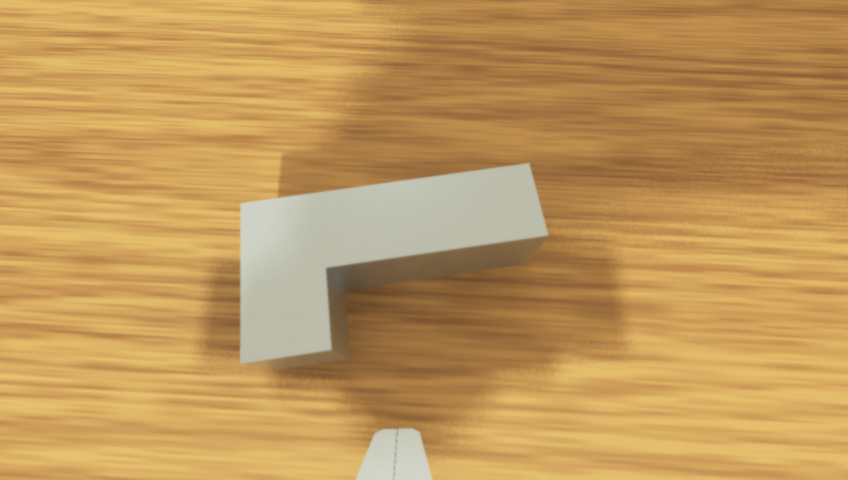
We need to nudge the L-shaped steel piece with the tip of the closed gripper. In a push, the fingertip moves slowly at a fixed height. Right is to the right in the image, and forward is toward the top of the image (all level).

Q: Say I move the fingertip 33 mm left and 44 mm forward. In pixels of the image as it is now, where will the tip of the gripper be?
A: (296, 282)

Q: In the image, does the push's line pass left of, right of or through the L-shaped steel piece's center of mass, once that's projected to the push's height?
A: Left of it

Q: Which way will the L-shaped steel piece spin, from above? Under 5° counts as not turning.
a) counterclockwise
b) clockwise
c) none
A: b
